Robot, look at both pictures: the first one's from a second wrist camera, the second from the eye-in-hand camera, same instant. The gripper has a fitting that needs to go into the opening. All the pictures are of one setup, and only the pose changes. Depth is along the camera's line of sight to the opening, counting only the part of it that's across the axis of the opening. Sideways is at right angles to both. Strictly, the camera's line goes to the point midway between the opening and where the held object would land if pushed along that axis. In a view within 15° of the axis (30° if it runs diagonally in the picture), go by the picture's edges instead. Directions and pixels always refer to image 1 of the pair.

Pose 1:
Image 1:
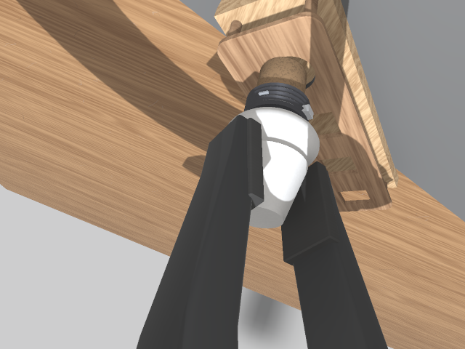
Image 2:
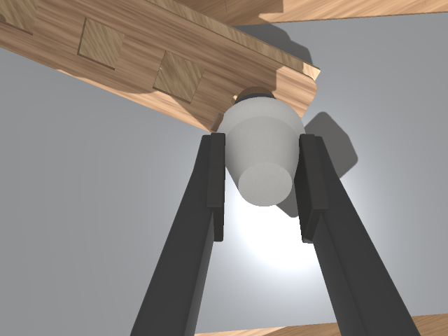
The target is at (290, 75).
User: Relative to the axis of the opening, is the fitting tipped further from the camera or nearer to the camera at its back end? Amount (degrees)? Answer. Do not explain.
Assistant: 0°
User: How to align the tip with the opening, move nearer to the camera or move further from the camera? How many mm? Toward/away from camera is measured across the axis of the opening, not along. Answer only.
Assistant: 0.0 mm

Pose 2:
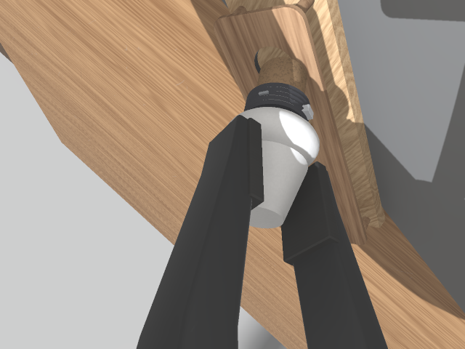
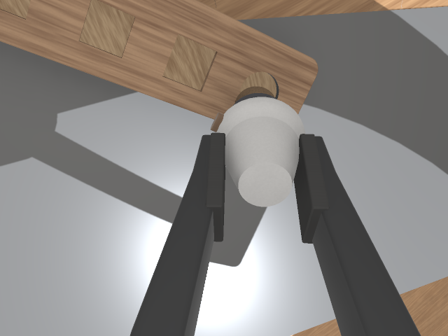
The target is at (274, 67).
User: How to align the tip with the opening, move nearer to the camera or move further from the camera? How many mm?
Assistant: further, 3.8 mm

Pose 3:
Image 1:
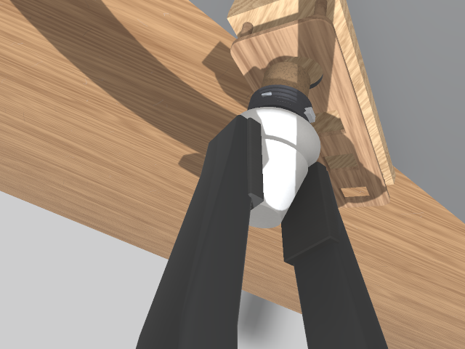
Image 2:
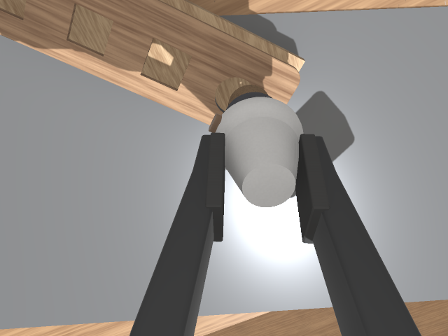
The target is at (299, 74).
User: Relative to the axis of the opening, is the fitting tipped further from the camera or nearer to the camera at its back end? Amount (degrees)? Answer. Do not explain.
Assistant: nearer, 2°
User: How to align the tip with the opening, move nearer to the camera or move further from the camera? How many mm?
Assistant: further, 4.3 mm

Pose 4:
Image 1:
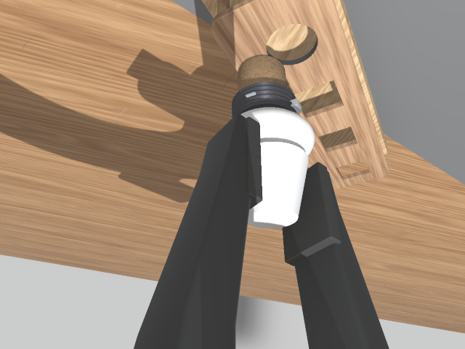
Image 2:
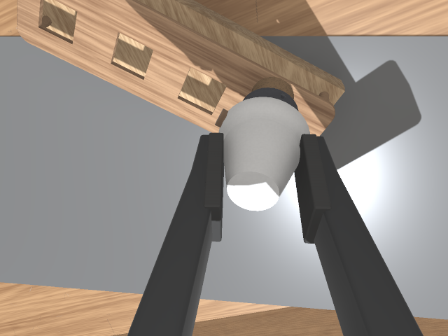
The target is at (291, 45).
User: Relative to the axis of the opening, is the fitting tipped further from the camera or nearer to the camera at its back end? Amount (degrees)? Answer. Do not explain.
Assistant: further, 1°
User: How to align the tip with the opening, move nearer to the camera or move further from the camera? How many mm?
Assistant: nearer, 10.6 mm

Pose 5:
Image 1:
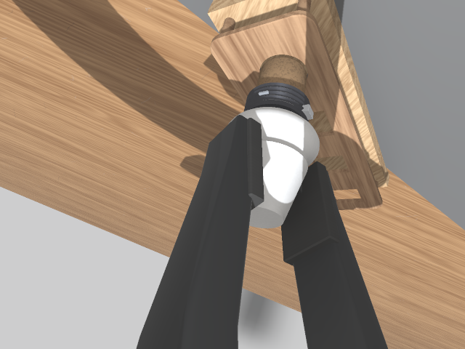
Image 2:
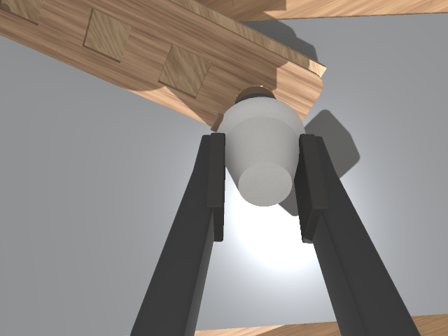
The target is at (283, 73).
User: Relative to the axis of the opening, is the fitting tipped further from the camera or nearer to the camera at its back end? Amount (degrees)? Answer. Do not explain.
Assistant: 0°
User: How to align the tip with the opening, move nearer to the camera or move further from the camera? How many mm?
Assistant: 0.0 mm

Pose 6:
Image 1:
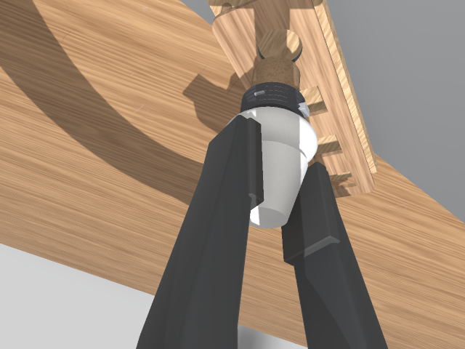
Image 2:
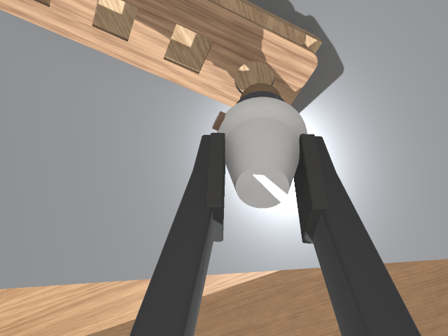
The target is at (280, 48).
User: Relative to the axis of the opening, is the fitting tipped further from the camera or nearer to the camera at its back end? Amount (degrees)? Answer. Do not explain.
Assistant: further, 6°
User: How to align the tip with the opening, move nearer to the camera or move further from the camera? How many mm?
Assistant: further, 2.3 mm
